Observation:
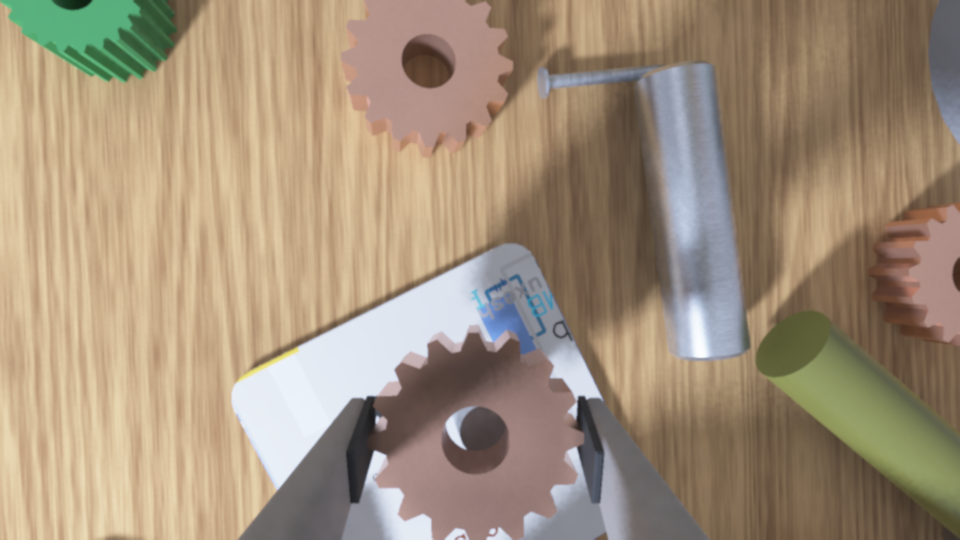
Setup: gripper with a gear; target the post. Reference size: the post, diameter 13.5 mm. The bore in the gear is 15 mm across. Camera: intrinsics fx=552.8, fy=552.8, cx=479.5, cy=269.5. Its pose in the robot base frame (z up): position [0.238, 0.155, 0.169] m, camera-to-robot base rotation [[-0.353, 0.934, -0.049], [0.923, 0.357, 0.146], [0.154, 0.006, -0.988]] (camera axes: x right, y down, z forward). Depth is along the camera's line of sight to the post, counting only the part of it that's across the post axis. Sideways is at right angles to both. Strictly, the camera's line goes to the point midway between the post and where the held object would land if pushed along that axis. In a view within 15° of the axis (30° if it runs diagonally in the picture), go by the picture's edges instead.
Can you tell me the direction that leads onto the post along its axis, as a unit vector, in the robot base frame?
[0.00, 0.00, -1.00]

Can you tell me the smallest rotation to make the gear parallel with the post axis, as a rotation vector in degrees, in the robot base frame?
[-8, -3, 0]

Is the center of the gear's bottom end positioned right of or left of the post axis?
Left

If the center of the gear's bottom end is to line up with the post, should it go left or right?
Right

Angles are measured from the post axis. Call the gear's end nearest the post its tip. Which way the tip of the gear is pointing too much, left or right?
It points too much to the right.

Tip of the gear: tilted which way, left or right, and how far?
8° to the right

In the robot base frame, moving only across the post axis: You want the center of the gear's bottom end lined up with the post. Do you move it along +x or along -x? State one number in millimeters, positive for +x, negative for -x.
2.9

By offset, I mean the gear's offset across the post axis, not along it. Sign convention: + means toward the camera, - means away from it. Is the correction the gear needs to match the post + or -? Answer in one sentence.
The correction is -.

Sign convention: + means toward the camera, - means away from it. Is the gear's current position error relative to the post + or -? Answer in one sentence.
The error is +.

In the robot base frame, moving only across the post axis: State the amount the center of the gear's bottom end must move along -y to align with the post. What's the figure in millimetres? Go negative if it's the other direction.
-4.7

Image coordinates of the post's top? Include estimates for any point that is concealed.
(485, 430)

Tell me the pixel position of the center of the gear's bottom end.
(476, 420)

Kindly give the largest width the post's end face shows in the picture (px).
53 px

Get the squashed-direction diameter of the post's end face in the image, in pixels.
50 px

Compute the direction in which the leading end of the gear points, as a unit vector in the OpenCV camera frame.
[0.00, -0.01, 1.00]

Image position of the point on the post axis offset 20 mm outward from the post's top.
(500, 457)

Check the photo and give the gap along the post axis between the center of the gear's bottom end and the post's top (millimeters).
5.6 mm

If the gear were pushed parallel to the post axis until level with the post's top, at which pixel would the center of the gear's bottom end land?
(472, 414)

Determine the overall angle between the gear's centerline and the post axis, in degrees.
9°

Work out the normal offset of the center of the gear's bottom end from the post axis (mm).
5.5 mm
